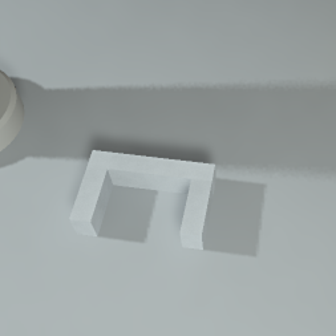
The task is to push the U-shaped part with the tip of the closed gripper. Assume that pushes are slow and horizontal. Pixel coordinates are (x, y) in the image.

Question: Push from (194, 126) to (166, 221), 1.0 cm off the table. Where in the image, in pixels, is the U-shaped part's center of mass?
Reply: (149, 190)

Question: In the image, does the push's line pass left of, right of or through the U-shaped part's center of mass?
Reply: Right of it

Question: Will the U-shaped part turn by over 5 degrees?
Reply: Yes.
